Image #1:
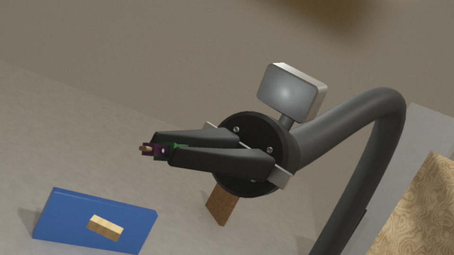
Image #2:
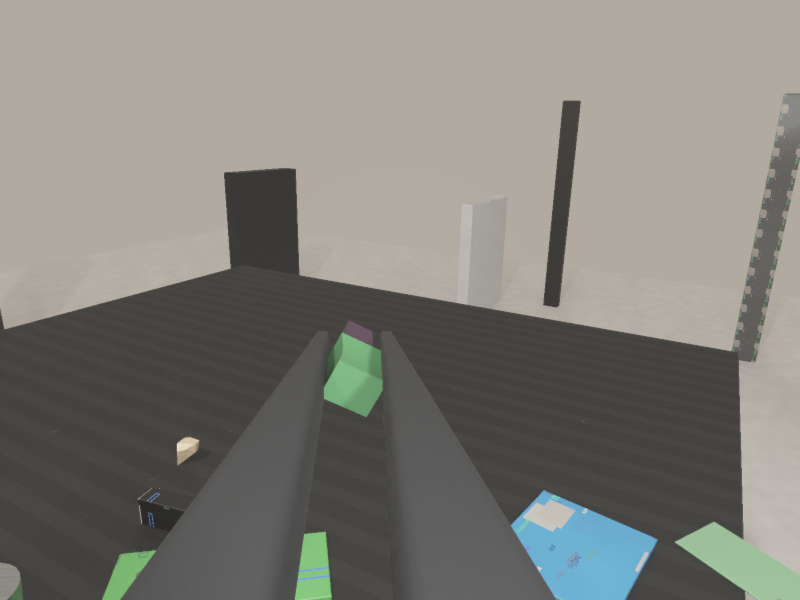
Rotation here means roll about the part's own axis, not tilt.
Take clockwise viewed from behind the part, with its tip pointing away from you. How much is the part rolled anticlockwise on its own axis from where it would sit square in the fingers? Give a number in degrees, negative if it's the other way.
-27.5
